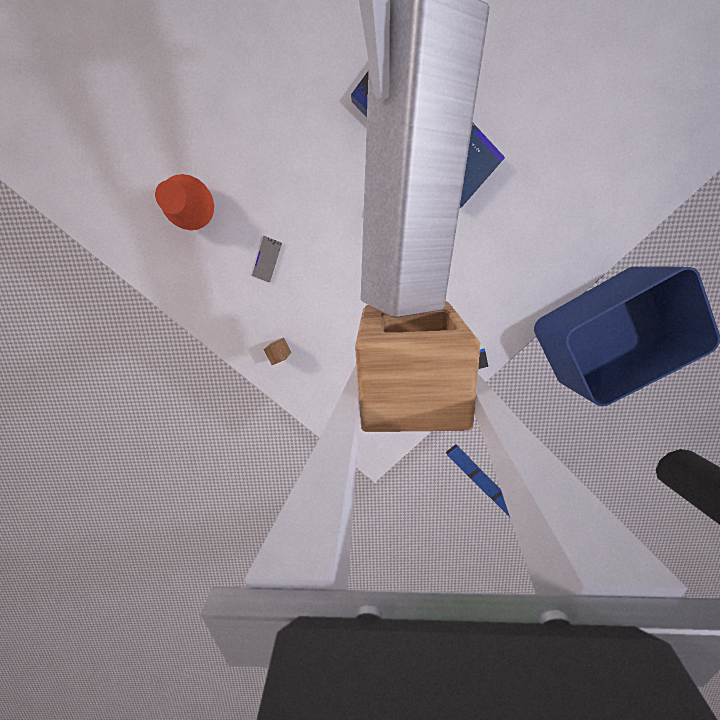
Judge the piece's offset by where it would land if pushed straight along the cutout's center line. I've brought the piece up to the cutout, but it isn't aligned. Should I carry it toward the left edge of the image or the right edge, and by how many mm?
The right edge, 7.8 mm
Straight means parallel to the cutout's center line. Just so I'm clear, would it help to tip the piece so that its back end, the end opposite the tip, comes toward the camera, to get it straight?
No
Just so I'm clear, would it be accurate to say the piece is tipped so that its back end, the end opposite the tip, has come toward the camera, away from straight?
Yes
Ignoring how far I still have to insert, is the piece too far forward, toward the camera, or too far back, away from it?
It's too far back.
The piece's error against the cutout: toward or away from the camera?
Away
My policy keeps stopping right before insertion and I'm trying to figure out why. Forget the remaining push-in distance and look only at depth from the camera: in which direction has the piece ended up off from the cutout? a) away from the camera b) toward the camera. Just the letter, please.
a
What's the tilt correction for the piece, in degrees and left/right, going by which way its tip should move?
6° right
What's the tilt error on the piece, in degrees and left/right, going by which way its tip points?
6° left
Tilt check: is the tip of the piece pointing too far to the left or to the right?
left
